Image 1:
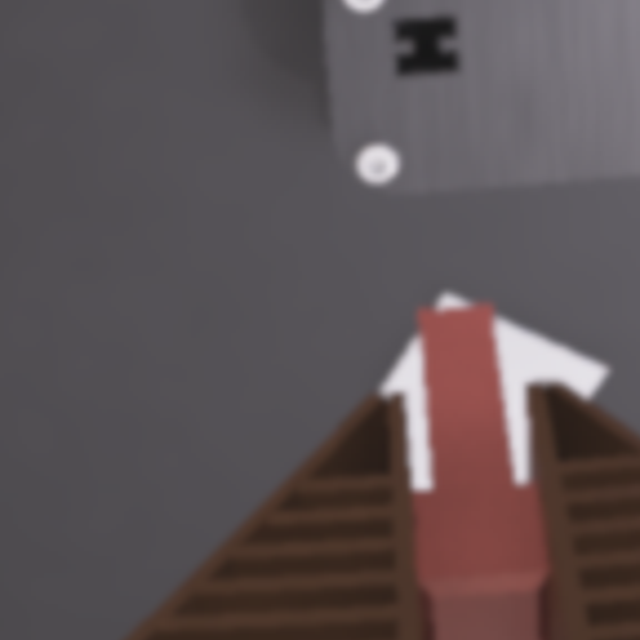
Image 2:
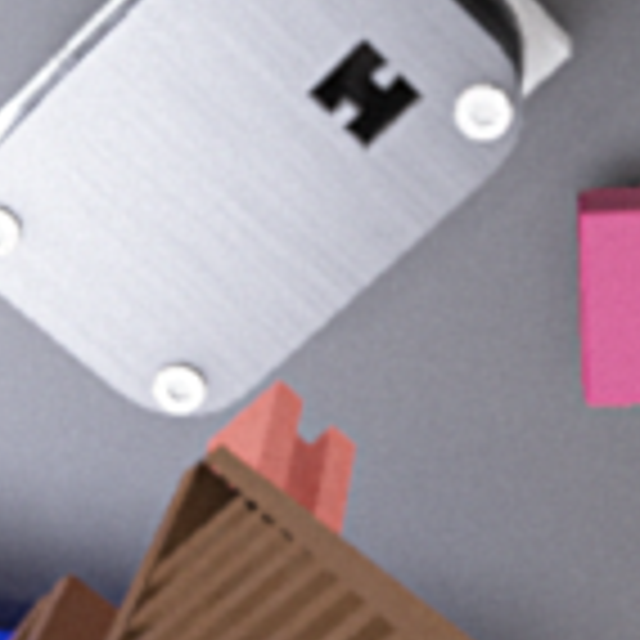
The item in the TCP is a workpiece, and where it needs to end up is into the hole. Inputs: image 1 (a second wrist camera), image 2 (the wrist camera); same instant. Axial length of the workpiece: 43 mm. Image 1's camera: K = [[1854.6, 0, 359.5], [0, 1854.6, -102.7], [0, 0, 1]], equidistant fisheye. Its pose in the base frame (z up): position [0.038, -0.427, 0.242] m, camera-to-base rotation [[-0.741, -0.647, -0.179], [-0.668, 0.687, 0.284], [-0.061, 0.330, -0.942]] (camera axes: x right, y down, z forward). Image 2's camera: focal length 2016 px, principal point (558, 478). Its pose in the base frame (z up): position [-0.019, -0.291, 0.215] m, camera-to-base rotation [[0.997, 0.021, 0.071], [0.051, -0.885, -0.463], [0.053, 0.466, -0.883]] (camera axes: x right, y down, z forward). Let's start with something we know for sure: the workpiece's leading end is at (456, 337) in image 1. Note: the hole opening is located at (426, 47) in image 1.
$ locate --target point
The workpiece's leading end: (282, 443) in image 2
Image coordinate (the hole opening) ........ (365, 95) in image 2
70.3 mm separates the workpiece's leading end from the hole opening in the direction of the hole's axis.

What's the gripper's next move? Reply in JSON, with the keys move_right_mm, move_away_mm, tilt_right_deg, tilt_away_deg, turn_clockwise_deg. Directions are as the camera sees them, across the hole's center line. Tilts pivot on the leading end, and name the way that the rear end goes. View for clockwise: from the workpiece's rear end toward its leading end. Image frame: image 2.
{"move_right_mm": 0.0, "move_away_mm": 0.1, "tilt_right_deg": 0, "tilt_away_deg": 0, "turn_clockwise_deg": 0}
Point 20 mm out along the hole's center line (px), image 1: (433, 113)
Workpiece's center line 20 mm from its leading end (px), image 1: (469, 459)
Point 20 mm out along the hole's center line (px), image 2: (347, 170)
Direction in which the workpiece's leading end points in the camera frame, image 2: [0.00, -0.51, 0.86]
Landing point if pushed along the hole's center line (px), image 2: (365, 94)
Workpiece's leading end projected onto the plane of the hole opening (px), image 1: (425, 47)
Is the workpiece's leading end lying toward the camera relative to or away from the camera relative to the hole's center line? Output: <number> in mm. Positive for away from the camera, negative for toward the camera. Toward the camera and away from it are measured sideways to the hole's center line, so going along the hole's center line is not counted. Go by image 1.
0.0
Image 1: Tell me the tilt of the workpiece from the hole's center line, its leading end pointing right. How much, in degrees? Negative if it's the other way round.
0
